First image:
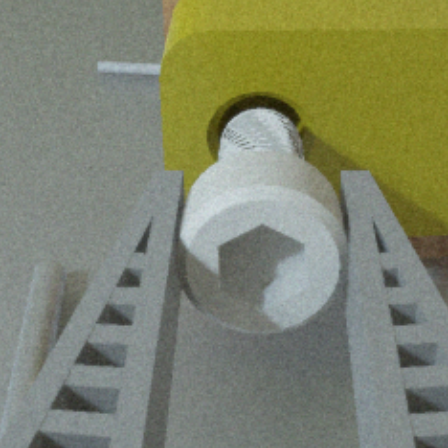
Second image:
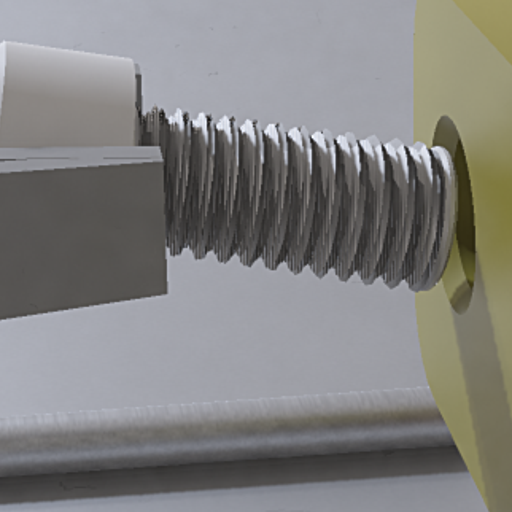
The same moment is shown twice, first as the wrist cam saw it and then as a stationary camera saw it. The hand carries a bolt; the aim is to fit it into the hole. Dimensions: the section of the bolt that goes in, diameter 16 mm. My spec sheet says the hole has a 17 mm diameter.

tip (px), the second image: [436, 219]
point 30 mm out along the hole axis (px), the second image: [166, 227]
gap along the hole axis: 1.6 mm
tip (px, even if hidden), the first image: [260, 144]
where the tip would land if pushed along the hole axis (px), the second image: [451, 218]
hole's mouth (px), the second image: [451, 214]
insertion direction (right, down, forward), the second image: [1.00, -0.05, -0.07]
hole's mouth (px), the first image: [260, 138]
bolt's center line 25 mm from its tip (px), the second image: [202, 186]
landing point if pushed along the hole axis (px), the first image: [260, 140]
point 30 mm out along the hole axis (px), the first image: [260, 233]

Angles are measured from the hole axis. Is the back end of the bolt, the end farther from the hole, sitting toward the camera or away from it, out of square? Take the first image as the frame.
Toward the camera

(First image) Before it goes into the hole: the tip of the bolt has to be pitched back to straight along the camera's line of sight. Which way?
Toward the lens

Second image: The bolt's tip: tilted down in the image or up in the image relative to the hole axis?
down

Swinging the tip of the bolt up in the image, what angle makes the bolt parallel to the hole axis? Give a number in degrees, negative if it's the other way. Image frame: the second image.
11
